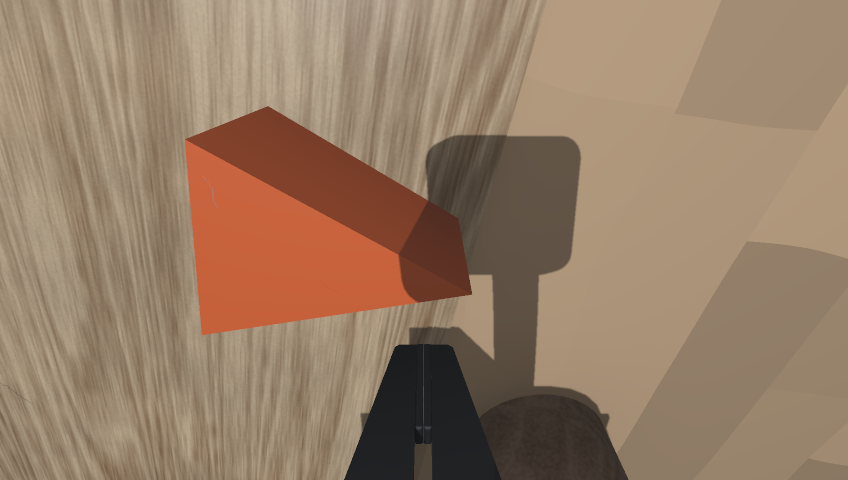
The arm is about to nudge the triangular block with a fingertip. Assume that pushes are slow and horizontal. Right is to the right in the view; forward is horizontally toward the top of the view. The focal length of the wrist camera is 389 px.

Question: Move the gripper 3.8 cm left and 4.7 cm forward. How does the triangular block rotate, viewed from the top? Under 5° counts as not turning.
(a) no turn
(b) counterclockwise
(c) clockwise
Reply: c

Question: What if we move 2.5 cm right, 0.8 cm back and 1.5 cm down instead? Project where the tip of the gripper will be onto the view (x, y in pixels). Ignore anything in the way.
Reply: (497, 336)

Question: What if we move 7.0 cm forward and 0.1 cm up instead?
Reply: (423, 109)
